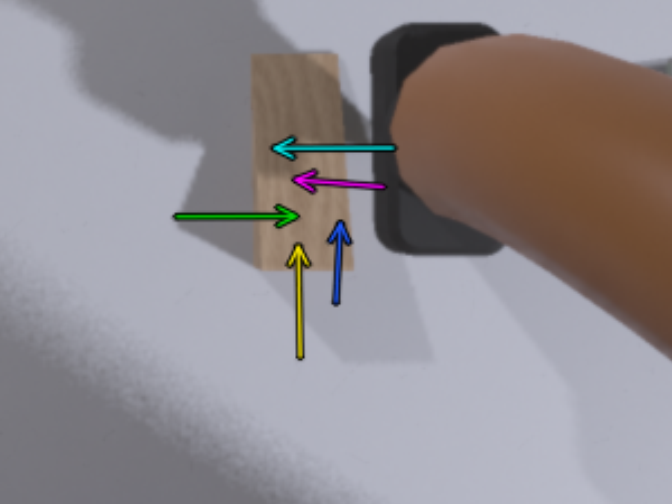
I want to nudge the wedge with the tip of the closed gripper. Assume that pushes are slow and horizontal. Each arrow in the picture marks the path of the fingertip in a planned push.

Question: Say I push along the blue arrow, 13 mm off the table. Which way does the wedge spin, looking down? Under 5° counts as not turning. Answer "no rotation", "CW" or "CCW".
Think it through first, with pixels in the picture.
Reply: The push goes from (335, 302) to (340, 223).
In the picture, it goes mostly up.
The center of mass is at (299, 189).
The push's line passes right of the center of mass.
Pushing up, right of the center of mass, turns it counterclockwise.
Answer: CCW
